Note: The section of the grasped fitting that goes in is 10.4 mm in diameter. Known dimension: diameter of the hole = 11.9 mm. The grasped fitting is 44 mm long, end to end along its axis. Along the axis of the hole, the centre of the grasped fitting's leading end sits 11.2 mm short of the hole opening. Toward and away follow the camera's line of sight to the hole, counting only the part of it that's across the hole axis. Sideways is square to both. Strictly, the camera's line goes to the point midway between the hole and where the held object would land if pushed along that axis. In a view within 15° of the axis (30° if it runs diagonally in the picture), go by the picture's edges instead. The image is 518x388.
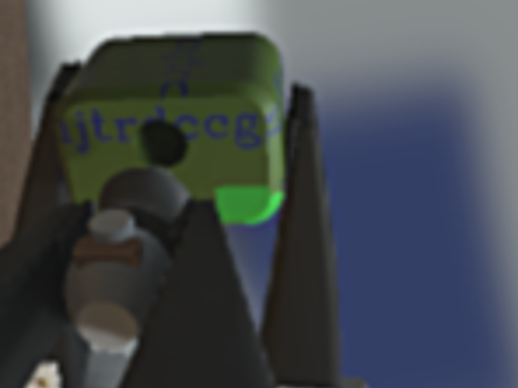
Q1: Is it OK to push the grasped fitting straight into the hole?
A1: No. Shift the grasped fitting 1.4 mm left and 3.2 mm toward the camera. Then guide it straight in.
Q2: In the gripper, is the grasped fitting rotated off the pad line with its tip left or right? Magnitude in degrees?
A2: left, 1°
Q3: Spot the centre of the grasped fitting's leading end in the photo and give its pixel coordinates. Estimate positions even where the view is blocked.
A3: (154, 185)
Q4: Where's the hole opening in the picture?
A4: (160, 144)
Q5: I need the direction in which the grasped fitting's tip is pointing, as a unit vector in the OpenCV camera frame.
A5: [0.04, -0.56, 0.83]
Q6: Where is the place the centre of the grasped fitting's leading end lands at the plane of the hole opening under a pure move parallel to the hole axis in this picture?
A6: (162, 159)
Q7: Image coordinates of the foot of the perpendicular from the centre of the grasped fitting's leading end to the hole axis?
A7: (151, 170)
